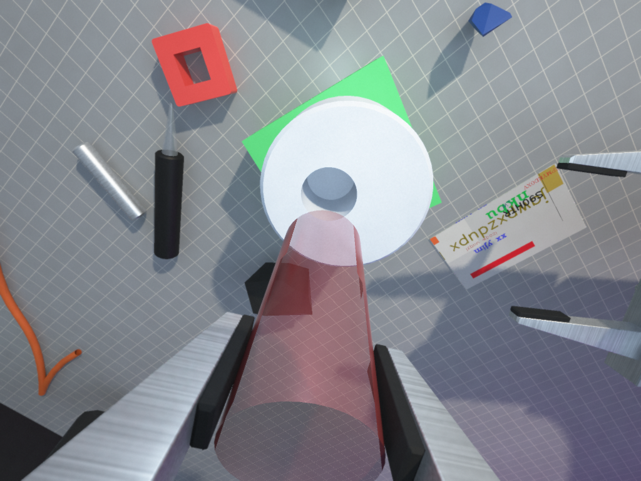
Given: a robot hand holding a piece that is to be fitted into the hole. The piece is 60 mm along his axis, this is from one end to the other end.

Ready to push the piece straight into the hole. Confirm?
Yes. It's lined up and straight, so push it straight in.
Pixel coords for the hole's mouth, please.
(328, 195)
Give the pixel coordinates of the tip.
(322, 244)
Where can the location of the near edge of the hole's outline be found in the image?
(331, 167)
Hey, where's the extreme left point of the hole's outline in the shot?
(301, 192)
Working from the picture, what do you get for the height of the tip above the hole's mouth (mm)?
44.5 mm
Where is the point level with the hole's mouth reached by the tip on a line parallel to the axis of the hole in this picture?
(328, 195)
